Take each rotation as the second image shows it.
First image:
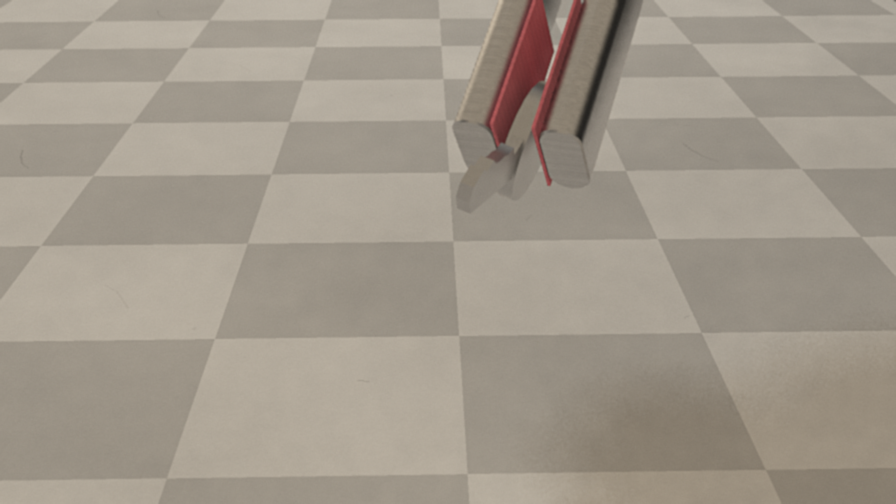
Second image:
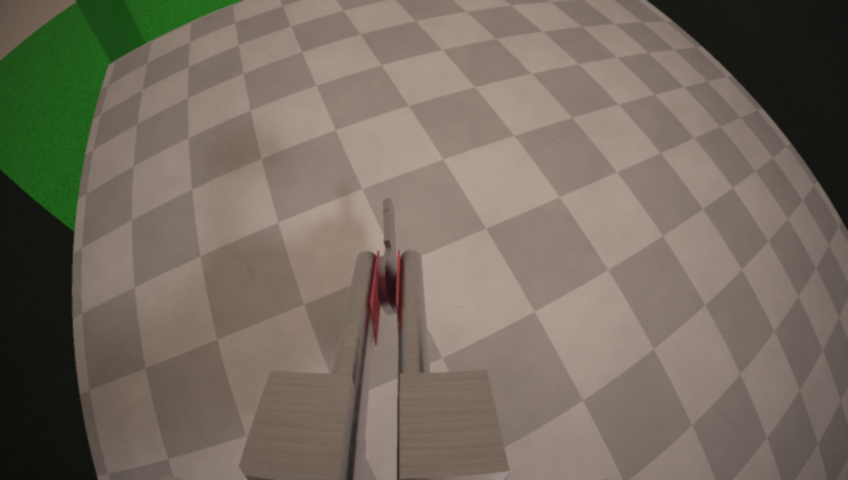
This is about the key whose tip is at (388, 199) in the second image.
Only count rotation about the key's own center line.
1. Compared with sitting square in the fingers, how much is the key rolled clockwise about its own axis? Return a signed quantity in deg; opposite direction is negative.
-15
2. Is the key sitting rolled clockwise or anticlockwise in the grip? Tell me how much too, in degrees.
15° anticlockwise
